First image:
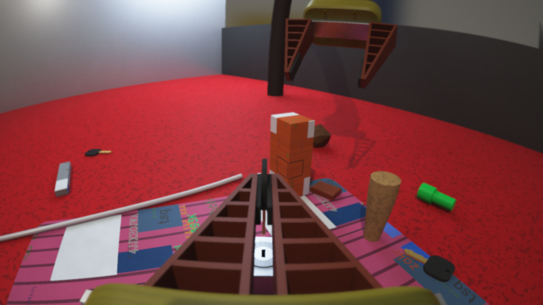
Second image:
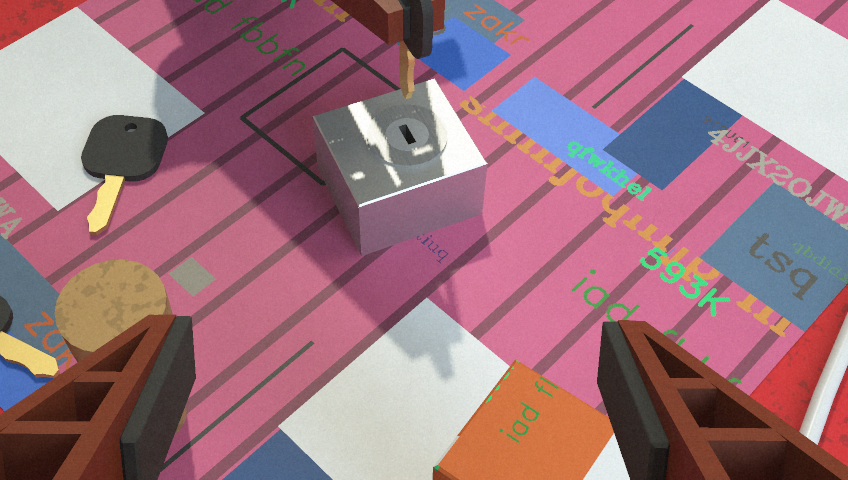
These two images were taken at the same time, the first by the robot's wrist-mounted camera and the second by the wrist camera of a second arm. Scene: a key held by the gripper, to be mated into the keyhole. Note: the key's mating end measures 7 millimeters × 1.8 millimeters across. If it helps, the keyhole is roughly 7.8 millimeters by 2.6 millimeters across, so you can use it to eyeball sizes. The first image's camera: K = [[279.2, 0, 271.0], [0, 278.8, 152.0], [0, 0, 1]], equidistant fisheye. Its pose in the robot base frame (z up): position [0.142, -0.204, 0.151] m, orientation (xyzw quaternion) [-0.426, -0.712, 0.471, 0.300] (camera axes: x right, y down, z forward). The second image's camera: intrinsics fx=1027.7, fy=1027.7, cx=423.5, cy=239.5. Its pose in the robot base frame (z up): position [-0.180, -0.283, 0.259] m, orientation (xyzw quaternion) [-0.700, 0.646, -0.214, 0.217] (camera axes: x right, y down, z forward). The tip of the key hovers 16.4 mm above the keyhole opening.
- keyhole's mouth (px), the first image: (263, 253)
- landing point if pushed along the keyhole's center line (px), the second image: (406, 133)
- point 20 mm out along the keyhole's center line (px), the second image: (407, 87)
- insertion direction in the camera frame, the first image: [-0.02, 0.93, 0.38]
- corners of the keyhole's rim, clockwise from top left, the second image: (398, 126), (406, 124), (416, 142), (408, 144)
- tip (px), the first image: (263, 234)
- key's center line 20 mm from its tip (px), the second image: (407, 44)
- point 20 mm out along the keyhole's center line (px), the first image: (263, 229)

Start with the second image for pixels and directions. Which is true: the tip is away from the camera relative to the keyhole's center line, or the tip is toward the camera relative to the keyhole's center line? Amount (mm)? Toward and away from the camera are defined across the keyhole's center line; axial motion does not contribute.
0.1 mm away
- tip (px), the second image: (407, 96)
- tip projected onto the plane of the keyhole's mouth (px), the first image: (263, 253)
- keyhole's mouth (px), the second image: (407, 134)
